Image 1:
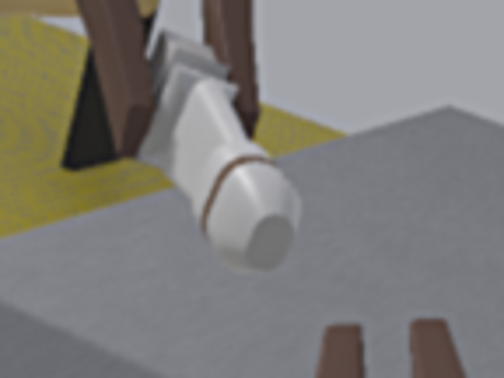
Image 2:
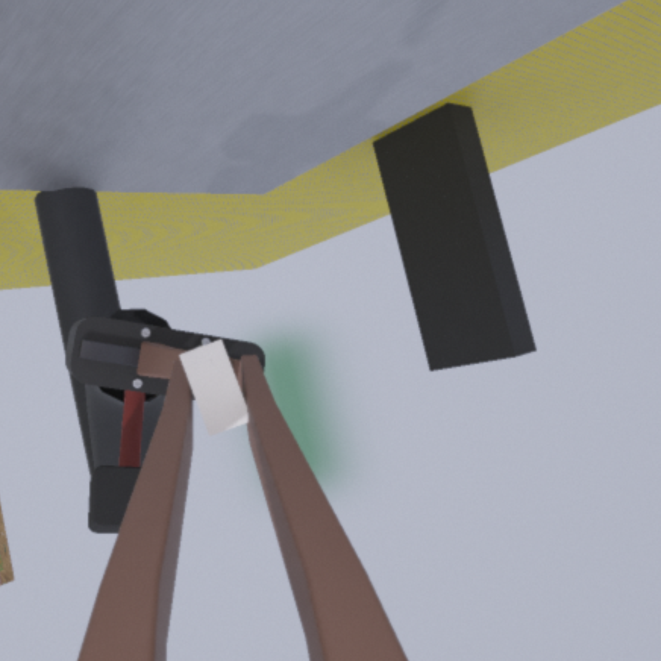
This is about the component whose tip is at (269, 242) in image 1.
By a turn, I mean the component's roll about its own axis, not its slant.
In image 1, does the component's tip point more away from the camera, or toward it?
Toward
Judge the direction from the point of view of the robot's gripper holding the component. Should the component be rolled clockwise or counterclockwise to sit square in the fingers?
Clockwise
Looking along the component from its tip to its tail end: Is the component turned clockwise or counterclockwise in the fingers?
Clockwise
